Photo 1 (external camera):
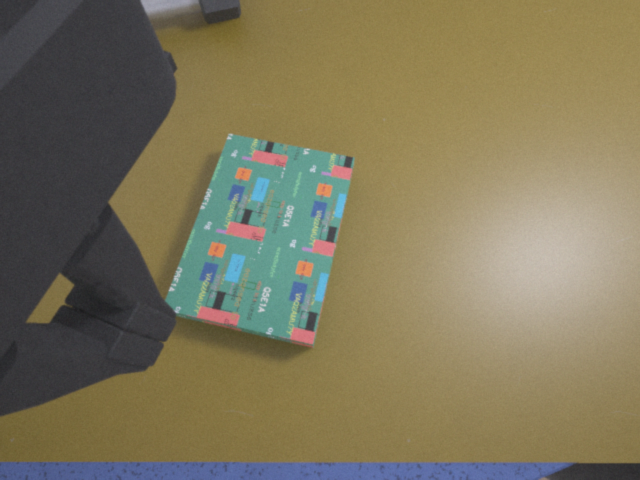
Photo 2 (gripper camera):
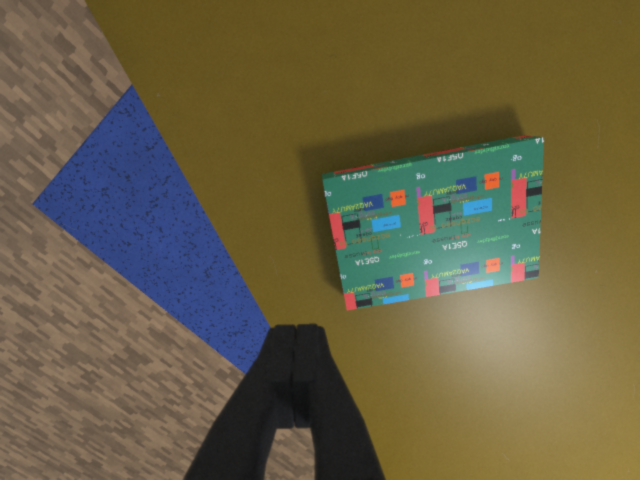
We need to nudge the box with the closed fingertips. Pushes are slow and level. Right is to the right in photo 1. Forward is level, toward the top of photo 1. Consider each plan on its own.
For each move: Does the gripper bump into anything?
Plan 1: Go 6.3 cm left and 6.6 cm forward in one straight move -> No.
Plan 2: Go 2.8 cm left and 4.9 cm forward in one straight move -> No.
